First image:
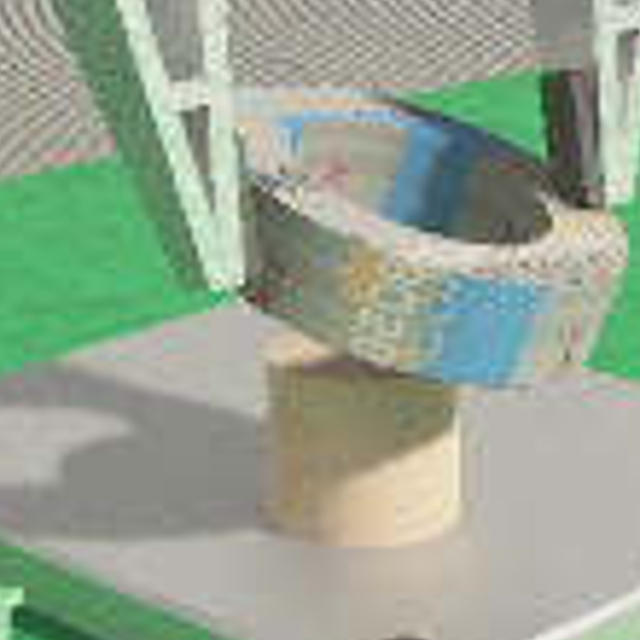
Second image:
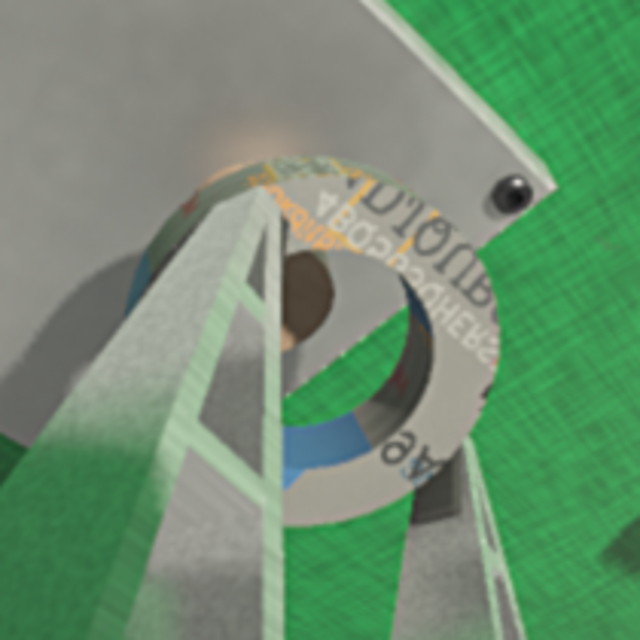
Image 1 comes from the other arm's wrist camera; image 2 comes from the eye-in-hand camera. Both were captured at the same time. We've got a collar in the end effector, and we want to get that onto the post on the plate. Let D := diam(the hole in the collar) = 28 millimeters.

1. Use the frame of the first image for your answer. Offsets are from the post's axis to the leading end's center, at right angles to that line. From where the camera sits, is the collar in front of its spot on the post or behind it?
in front
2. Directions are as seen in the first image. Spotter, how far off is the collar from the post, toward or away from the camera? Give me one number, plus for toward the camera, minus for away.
+4.6 mm
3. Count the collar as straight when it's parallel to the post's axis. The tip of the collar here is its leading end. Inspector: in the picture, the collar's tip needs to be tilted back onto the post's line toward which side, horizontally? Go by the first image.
Right
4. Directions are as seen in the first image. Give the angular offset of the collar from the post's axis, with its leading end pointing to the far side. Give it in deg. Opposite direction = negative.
6
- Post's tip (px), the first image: (361, 349)
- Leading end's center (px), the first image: (386, 276)
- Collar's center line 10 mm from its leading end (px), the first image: (417, 190)
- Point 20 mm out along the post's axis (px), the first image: (358, 164)
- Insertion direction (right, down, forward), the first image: [0.04, 0.97, 0.25]
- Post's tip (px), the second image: (260, 299)
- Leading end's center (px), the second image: (301, 328)
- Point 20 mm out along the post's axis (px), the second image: (270, 405)
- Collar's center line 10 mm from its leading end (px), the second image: (317, 359)
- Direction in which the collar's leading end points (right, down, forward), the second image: [-0.22, -0.29, 0.93]
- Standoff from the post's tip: 9.4 mm
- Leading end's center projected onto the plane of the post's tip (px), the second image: (294, 281)
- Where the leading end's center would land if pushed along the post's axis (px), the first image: (388, 363)
